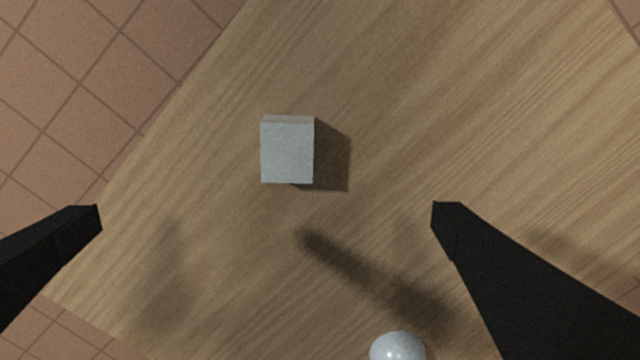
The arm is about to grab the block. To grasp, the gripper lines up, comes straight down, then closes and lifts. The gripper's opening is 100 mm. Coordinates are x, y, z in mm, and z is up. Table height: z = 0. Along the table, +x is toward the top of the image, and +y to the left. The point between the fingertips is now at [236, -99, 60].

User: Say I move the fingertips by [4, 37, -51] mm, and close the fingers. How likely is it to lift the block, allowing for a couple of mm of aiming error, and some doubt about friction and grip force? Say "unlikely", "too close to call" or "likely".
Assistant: too close to call

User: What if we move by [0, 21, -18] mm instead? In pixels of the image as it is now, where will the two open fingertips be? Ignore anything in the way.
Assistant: [66, 193] and [356, 190]

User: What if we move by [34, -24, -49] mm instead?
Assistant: [211, 80] and [467, 79]
